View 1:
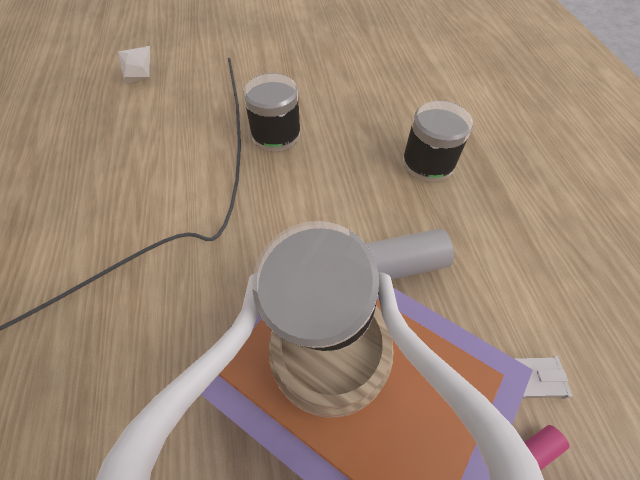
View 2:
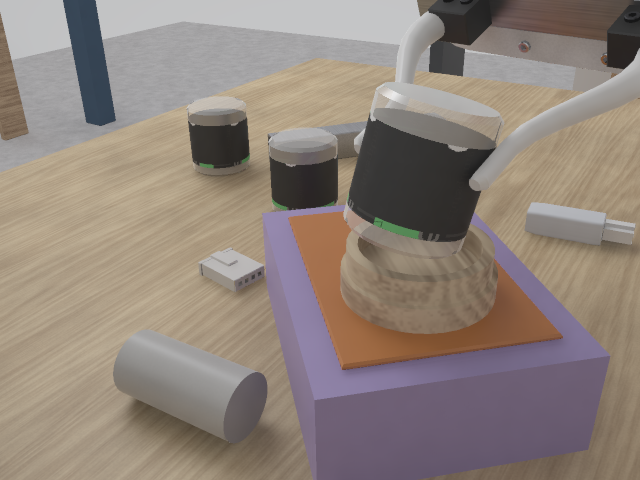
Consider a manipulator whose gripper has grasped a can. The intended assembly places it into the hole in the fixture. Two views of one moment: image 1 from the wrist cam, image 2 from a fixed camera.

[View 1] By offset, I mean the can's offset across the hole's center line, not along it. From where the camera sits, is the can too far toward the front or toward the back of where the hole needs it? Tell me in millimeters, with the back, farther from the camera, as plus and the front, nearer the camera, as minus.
+13.4 mm
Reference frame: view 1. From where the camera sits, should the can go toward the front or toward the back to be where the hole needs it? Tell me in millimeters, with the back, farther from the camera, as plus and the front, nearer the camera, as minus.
-13.4 mm
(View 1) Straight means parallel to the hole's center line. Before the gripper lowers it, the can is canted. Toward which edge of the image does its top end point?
Left
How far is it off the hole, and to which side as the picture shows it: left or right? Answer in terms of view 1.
2.7 mm to the left
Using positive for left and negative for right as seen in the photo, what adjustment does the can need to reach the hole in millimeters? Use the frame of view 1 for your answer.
-2.7 mm
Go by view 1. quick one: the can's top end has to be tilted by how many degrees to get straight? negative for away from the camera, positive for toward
-14°
